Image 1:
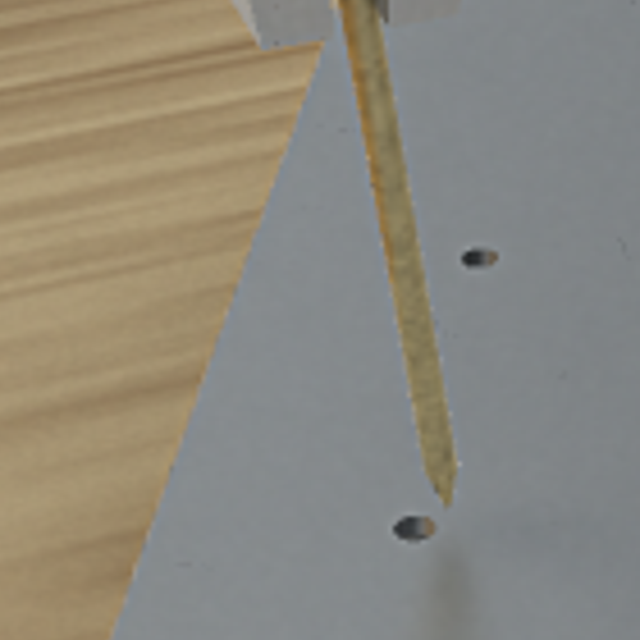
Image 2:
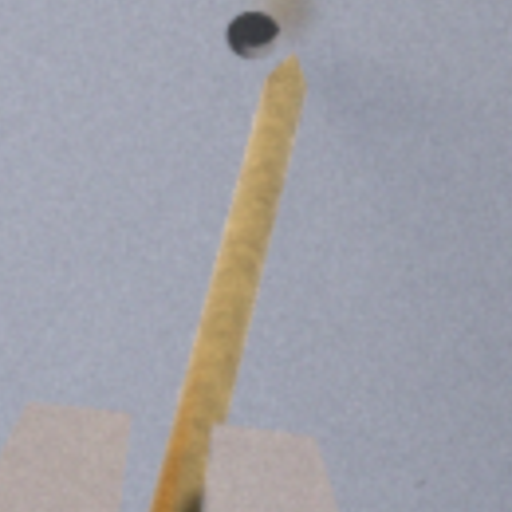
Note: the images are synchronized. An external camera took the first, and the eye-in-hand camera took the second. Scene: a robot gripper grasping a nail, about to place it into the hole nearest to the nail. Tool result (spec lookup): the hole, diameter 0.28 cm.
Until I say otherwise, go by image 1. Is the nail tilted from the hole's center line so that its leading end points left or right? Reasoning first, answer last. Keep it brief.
Leading end at (448, 507)
30 mm back along its center line: (379, 122)
If it were straight, that would be at (421, 100)
The difference has a component of 42.8 px left
At about 16.89 px/mm, that's 42.8 / 16.89 = 2.5 mm
Its back end leans asin(2.5 / 30) = 5° that way, so its leading end points right
Answer: right
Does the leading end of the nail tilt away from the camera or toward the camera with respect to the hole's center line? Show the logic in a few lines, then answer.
Leading end at (448, 507)
30 mm back along its center line: (379, 122)
If it were straight, that would be at (421, 100)
The difference has a component of 17.6 px toward the camera
At about 7.99 px/mm, that's 17.6 / 7.99 = 2.2 mm
Its back end leans asin(2.2 / 30) = 4° that way, so its leading end points away from the camera
Answer: away
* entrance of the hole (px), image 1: (415, 528)
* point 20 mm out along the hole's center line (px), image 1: (396, 265)
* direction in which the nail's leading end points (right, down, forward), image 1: [0.07, 0.79, 0.60]
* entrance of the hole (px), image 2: (253, 35)
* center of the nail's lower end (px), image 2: (293, 56)
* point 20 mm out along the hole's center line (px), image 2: (240, 227)
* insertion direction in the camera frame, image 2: [0.03, -0.38, 0.93]
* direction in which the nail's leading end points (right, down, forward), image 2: [0.13, -0.41, 0.90]
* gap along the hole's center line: 1.3 mm
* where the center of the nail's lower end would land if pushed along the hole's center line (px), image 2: (294, 45)
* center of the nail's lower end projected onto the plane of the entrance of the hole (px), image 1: (449, 522)
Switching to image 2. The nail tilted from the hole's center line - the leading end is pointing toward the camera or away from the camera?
toward
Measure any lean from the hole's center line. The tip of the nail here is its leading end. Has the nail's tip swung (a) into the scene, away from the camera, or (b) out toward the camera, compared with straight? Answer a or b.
b
